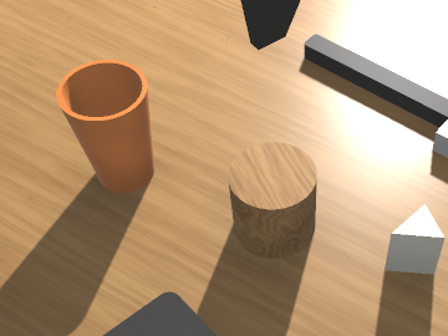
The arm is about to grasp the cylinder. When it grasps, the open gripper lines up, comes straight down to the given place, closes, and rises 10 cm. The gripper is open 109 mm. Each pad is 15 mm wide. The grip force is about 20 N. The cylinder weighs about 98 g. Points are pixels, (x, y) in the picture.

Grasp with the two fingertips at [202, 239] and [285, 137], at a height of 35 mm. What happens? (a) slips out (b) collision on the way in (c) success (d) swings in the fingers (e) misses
c
